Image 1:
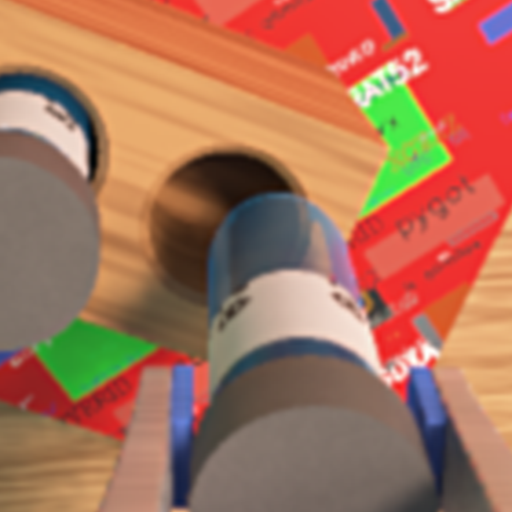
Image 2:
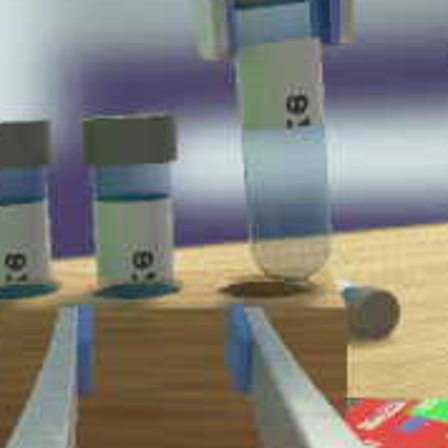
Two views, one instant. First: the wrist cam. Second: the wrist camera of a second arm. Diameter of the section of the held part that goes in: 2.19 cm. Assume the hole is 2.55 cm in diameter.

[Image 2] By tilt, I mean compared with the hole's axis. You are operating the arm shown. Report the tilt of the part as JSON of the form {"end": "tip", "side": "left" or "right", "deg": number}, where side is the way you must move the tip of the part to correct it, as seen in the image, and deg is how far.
{"end": "tip", "side": "left", "deg": 3.5}

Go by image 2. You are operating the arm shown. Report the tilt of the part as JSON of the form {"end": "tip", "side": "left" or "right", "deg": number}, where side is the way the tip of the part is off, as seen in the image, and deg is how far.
{"end": "tip", "side": "right", "deg": 3.5}

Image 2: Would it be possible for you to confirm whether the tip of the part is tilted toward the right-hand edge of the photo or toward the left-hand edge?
It is tilted toward the right-hand edge.

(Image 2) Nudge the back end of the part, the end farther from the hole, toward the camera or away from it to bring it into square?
Away from it

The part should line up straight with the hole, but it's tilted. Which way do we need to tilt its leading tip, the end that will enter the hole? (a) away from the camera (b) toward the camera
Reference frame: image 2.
b

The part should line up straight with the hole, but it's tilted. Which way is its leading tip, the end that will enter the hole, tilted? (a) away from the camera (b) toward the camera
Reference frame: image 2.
a

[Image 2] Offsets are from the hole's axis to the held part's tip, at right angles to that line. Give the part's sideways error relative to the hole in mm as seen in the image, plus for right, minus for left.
+8.1 mm

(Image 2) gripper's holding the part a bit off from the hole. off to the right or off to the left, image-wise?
to the right

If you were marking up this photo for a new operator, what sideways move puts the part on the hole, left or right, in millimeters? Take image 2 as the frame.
Left, 8.1 mm
